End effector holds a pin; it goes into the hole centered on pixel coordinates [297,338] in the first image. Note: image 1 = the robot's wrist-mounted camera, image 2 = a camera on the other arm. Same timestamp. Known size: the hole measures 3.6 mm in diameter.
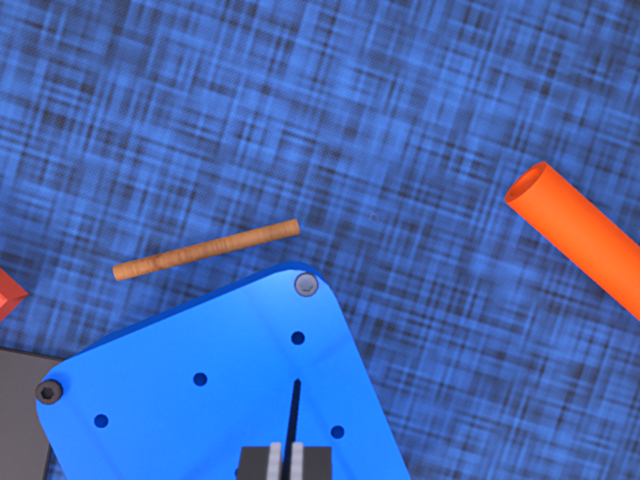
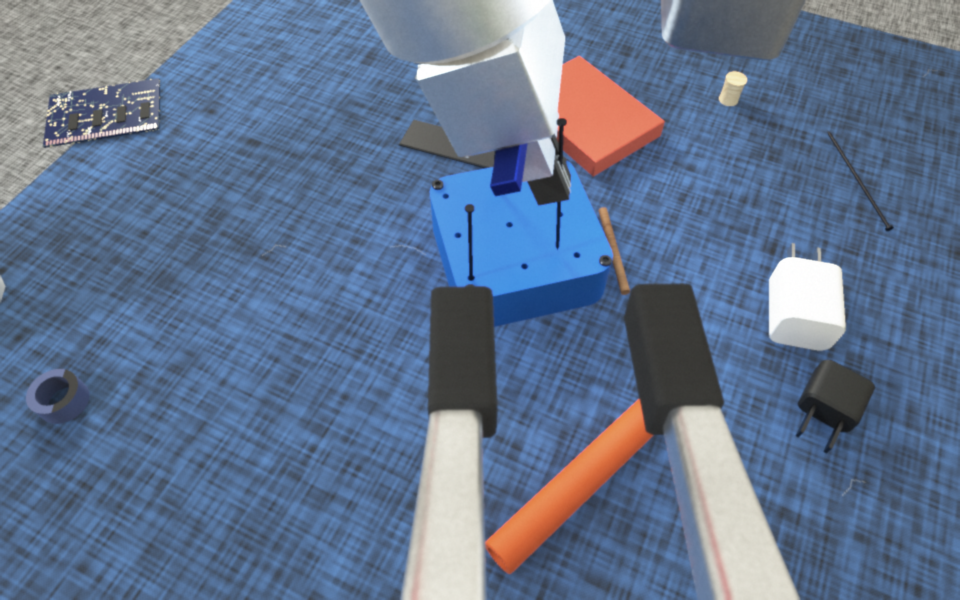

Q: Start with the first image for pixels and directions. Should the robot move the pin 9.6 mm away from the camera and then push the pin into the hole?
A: No. That move goes the wrong way. Tilt the pin's back end 4° right and 4° toward the camera, pivoting on its tip. Move the pin 9.6 mm toward the camera. Then guide it straight in.
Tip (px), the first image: [298, 378]
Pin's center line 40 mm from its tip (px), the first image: [287, 467]
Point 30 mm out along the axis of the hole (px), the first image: [300, 373]
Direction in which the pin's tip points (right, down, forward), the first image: [0.00, -0.13, 0.99]
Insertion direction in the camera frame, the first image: [-0.06, -0.06, 1.00]
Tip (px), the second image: [557, 250]
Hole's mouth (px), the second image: [576, 255]
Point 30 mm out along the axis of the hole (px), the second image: [584, 214]
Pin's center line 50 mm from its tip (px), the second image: [560, 172]
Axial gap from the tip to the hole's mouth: 2.3 mm
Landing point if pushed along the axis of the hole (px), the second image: [557, 252]
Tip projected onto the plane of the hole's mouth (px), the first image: [297, 375]
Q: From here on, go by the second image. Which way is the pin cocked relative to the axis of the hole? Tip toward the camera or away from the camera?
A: Toward
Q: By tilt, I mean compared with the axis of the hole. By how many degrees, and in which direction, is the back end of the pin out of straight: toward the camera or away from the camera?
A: 3°, away from the camera
